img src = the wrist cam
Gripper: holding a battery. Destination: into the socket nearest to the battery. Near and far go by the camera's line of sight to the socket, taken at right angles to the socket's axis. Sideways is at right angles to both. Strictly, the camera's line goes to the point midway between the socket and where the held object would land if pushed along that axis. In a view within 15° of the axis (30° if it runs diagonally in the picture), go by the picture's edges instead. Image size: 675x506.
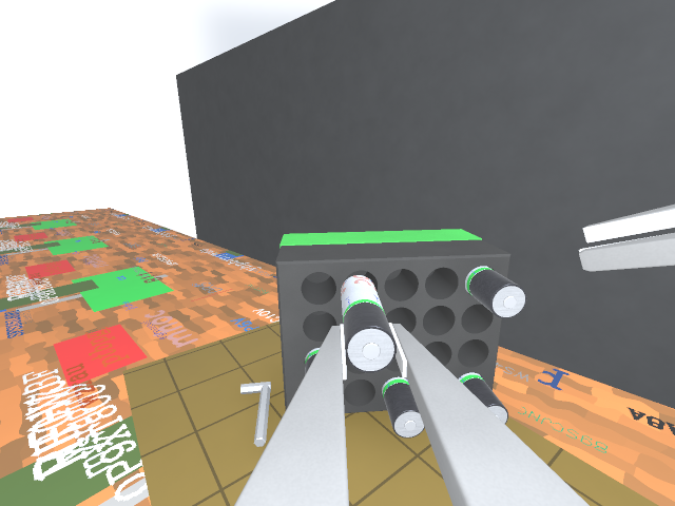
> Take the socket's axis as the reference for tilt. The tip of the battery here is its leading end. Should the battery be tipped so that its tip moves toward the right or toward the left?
Its tip should move toward the left.
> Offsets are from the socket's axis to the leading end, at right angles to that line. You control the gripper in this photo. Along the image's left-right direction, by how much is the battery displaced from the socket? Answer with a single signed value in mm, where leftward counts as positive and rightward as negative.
+2.4 mm
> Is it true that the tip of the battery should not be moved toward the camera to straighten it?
No
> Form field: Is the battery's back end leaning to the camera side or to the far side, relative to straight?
The back end leans 4° to the camera side.
